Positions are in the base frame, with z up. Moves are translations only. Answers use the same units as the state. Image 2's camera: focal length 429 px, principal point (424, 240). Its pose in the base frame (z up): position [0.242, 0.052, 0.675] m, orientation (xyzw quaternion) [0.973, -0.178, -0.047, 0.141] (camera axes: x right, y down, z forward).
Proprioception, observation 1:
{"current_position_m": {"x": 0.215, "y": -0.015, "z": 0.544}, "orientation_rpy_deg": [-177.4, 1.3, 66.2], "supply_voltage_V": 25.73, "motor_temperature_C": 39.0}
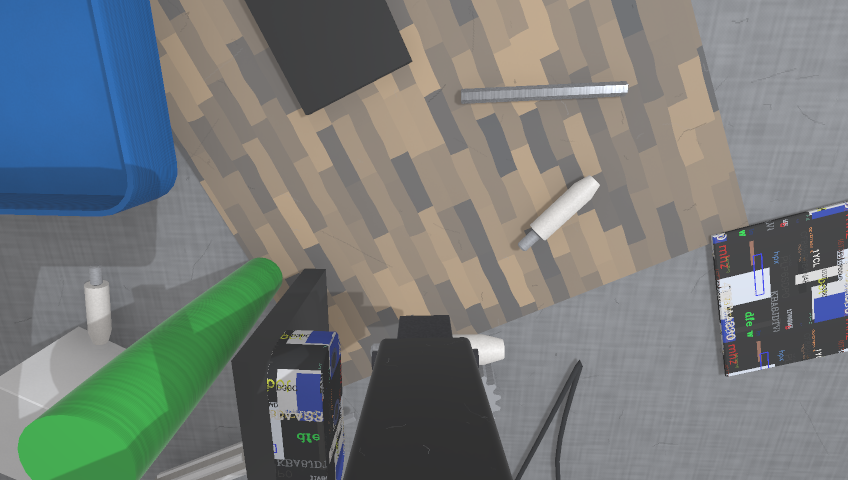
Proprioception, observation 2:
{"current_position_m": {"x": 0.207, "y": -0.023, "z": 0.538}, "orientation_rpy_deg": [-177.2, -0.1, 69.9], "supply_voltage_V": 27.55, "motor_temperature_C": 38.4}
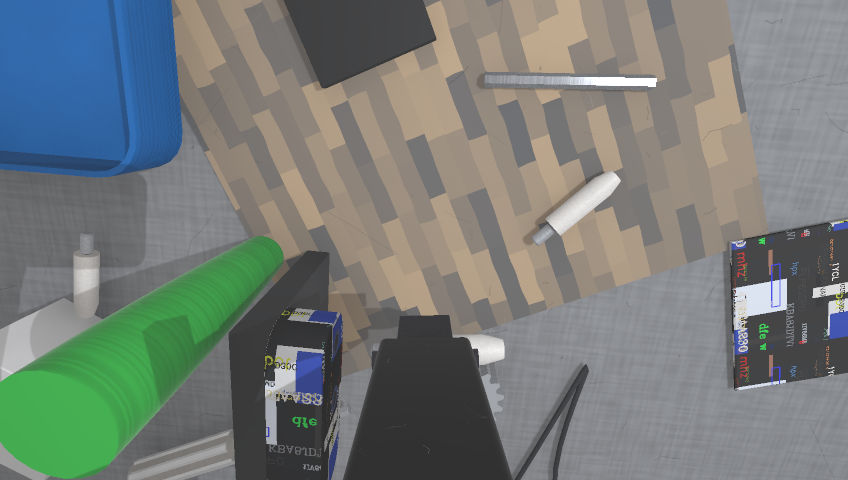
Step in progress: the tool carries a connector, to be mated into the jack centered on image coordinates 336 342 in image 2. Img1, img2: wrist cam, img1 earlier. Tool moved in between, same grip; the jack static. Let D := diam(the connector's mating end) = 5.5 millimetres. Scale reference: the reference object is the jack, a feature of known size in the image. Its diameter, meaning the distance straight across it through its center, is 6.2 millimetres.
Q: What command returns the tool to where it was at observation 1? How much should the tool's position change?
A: {"x": 0.008, "y": 0.008, "z": 0.006}
